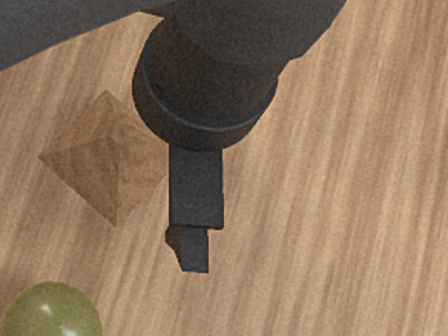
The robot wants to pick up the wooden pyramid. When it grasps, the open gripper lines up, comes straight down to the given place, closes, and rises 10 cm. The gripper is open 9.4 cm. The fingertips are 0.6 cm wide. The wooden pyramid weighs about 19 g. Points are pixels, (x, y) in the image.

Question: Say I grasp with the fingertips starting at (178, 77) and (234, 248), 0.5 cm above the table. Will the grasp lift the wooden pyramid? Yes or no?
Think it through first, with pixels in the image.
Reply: Way in: clear.
Between the pads: nothing. They close 1.1 cm to the side of it.
Answer: No
